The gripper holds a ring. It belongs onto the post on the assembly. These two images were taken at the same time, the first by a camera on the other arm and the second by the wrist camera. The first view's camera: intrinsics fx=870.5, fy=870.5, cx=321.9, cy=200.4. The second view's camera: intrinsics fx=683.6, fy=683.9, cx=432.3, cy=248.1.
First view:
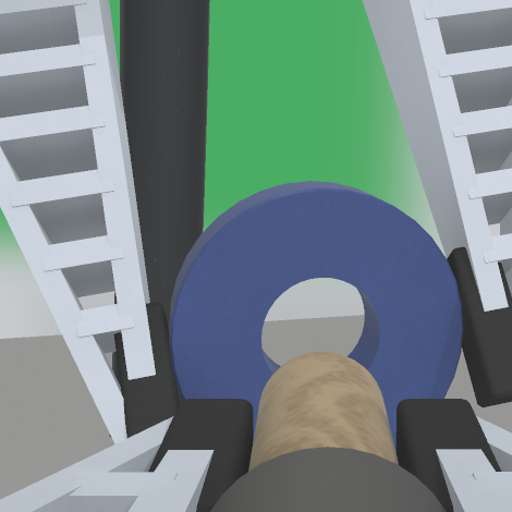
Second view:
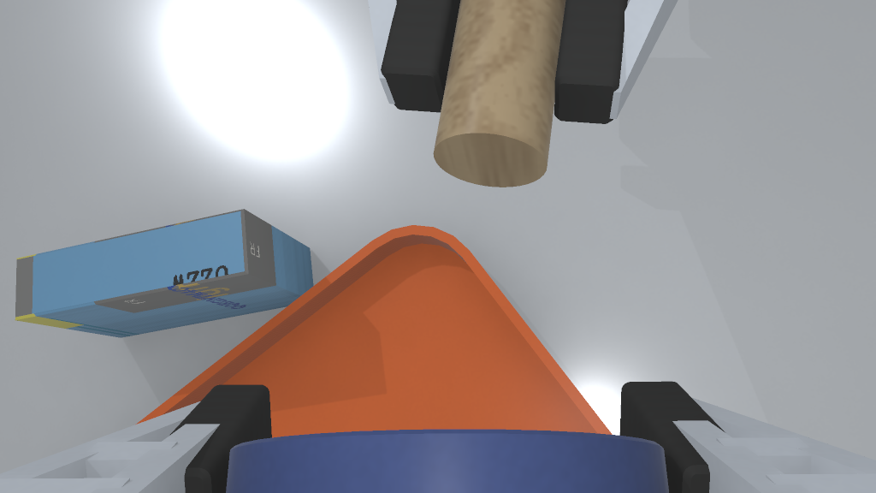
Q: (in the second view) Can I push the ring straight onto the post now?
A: No. Tilt the ring's rear end 9° left, pivoting on its leading end. Then slide it straight on.
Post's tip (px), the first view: x=321, y=412
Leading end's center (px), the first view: x=321, y=336
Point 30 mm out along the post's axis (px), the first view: x=318, y=325
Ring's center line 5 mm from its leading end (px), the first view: x=314, y=326
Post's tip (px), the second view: x=489, y=162
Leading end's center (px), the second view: x=445, y=451
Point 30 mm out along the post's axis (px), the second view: x=444, y=467
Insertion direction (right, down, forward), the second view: [0.16, -0.93, 0.33]
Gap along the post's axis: 0.029 m
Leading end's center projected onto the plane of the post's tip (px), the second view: x=487, y=167
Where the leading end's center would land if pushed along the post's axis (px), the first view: x=325, y=424
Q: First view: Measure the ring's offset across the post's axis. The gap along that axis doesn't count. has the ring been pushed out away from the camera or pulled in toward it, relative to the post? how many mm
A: pushed out away from the camera, 1 mm
